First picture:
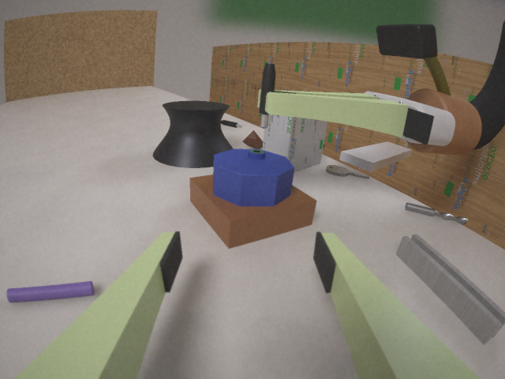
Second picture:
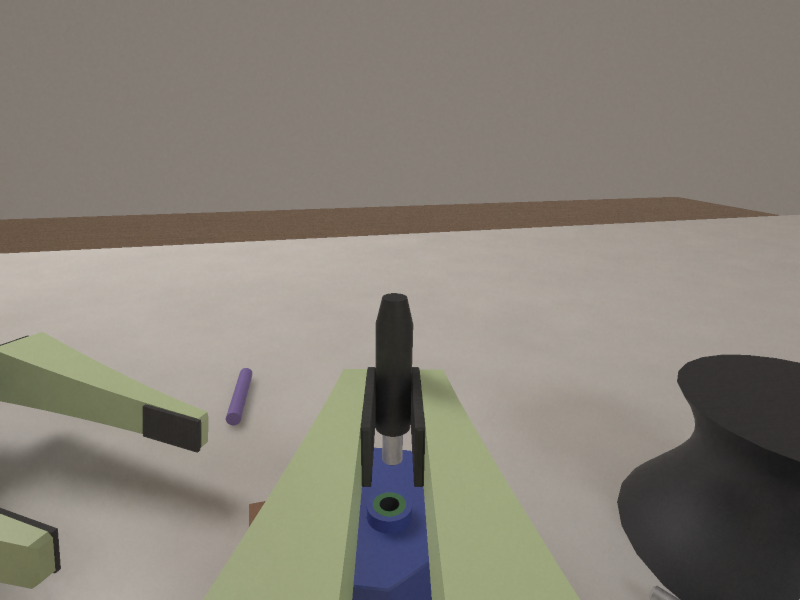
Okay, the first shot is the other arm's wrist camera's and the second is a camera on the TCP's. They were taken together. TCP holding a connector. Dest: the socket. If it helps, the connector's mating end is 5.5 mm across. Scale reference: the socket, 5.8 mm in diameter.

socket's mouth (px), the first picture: [256, 151]
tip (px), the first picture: [264, 127]
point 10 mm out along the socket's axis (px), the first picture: [258, 138]
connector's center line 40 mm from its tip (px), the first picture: [269, 73]
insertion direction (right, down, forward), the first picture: [-0.08, 0.91, 0.42]
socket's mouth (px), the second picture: [389, 504]
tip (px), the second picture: [392, 461]
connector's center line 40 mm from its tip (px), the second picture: [394, 324]
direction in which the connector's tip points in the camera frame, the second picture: [-0.02, 0.95, 0.32]
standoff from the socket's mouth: 18.1 mm
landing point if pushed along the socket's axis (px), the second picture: [391, 514]
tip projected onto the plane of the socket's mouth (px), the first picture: [261, 151]
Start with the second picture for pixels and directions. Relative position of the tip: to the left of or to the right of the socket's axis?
right
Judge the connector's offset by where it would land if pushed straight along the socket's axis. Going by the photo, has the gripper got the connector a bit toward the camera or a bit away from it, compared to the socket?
A bit toward the camera, 4.1 mm.
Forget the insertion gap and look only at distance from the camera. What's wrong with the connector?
Too close to the camera.
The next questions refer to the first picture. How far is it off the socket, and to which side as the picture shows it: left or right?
3.6 mm to the right
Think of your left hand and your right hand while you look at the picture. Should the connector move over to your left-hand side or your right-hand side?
It should move over to the left-hand side.
